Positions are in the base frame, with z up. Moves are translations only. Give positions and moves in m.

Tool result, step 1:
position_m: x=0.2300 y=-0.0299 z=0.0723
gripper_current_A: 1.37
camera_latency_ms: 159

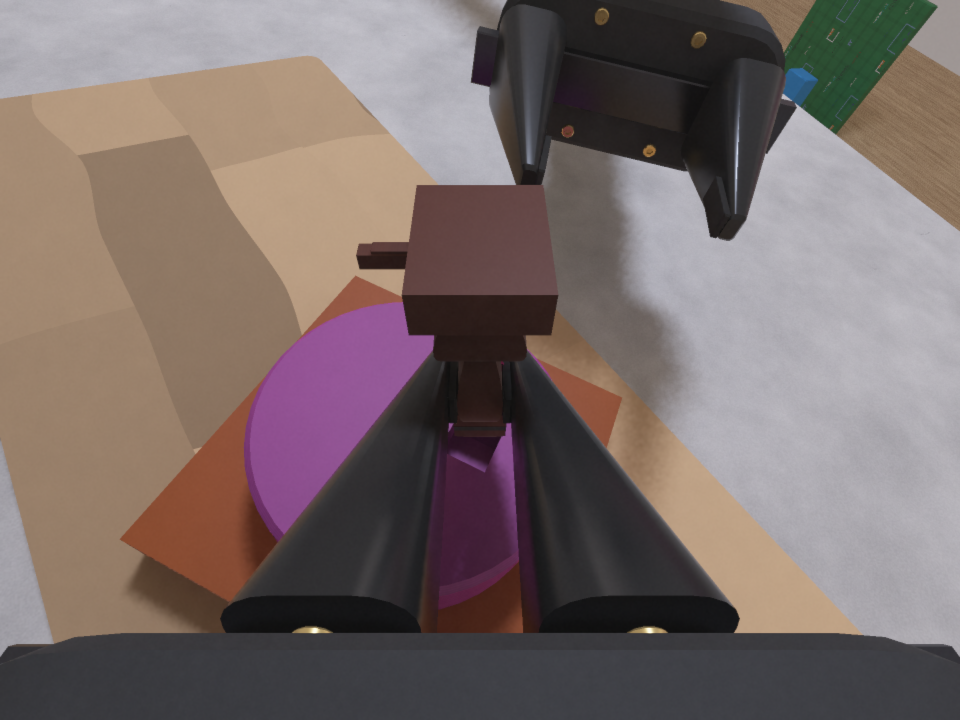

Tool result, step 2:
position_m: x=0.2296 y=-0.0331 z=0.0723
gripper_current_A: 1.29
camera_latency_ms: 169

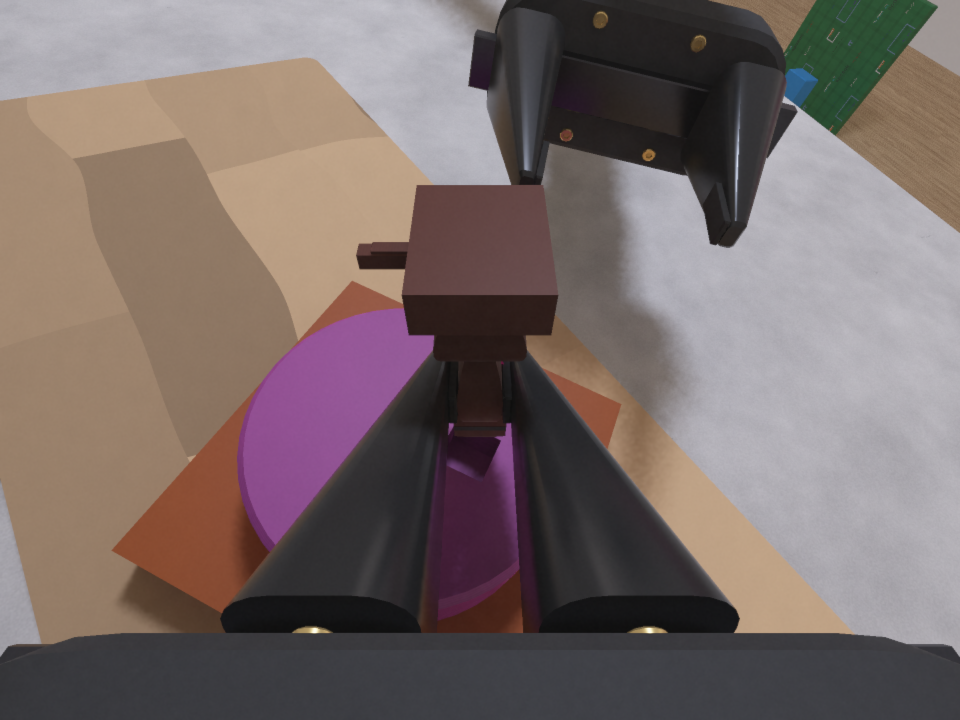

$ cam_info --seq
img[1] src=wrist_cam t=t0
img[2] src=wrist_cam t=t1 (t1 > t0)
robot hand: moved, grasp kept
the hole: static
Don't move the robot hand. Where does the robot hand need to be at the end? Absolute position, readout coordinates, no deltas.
x=0.2296 y=-0.0331 z=0.0723
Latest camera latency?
169 ms
